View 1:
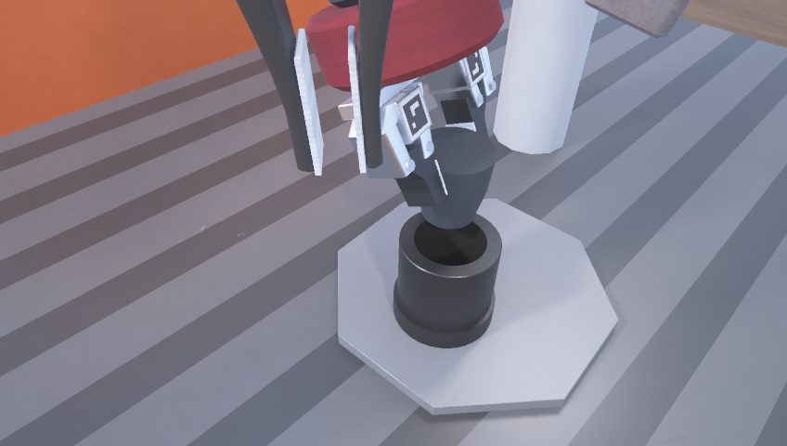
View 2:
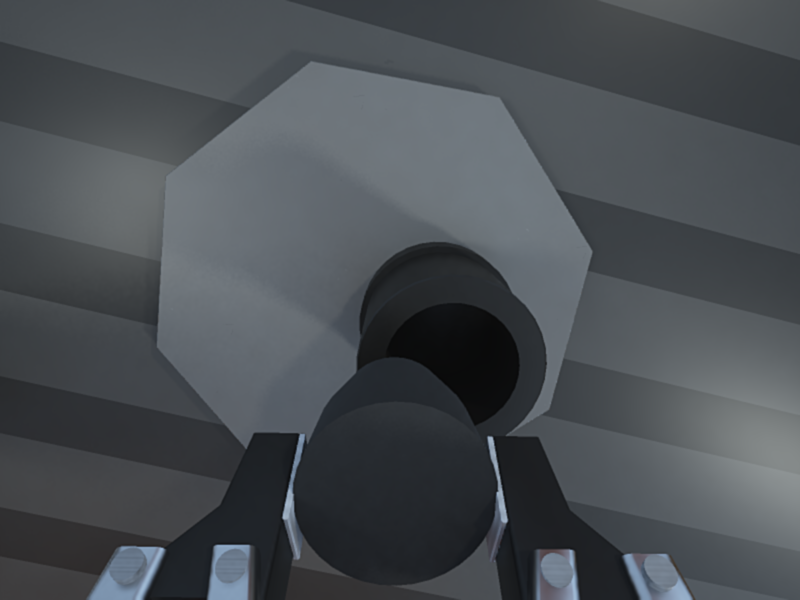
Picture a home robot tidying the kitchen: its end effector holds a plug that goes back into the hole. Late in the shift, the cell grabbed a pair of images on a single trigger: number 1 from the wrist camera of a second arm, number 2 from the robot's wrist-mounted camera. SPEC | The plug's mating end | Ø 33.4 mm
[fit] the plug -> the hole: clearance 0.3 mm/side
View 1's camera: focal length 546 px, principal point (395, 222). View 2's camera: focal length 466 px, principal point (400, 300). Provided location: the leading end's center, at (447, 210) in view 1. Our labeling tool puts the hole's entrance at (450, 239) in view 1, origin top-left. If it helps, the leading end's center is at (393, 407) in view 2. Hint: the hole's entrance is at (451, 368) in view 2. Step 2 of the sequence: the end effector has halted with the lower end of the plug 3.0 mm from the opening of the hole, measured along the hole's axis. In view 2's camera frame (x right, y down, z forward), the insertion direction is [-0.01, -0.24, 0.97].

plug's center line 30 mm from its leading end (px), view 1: (454, 160)
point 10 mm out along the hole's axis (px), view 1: (452, 223)
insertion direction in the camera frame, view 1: [-0.02, 0.75, 0.66]
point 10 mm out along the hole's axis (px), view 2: (456, 385)
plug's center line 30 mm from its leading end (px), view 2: (395, 477)
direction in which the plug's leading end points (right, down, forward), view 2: [-0.02, -0.21, 0.98]
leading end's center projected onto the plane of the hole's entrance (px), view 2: (393, 401)
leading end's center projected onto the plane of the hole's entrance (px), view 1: (447, 215)

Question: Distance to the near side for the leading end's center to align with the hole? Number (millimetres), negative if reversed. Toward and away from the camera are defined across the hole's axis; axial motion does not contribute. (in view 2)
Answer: +6.9

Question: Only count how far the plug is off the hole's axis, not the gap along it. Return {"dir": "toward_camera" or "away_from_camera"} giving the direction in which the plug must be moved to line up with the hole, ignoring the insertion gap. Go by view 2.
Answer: {"dir": "toward_camera"}

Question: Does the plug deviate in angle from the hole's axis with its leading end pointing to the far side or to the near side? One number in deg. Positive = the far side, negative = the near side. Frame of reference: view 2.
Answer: +2

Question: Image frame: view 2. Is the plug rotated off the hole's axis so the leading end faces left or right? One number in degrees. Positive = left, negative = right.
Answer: +1
